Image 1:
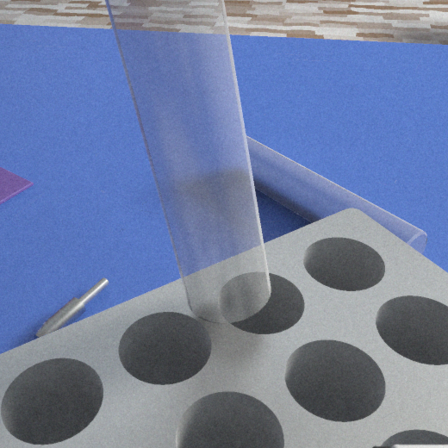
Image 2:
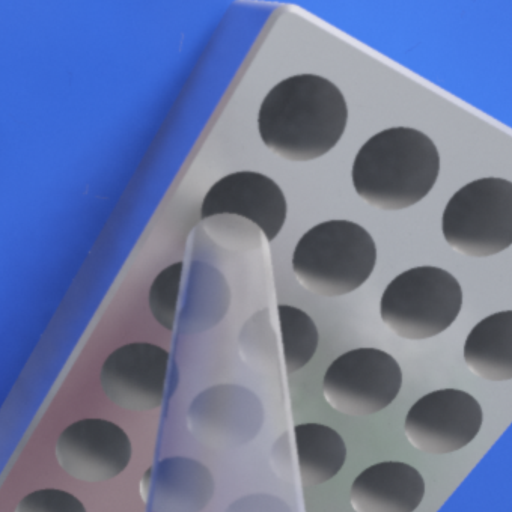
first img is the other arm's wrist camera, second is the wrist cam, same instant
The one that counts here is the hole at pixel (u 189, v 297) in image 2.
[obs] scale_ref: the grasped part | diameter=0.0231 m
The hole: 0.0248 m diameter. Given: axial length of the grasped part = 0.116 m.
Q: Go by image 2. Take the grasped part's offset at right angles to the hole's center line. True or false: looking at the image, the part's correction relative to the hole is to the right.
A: False
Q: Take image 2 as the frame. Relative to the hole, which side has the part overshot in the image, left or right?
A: Right
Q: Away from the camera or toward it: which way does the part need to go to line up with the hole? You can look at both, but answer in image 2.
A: away
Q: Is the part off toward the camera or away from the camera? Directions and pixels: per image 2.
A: toward the camera
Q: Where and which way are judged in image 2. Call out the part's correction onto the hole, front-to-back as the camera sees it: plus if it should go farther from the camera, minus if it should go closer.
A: +15 mm
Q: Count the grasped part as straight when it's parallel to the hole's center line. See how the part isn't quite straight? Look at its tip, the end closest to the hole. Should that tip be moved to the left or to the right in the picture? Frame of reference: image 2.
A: Left
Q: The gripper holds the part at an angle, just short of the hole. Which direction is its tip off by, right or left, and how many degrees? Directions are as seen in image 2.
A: Right, 10 degrees
